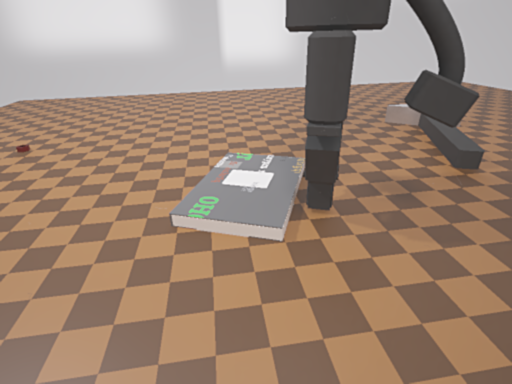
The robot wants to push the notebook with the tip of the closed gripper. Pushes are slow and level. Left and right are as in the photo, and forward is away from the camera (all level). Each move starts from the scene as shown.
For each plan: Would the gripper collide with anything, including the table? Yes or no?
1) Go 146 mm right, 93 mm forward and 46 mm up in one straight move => No
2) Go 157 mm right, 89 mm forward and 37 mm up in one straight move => No
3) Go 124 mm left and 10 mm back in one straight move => Yes
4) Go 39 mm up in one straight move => No
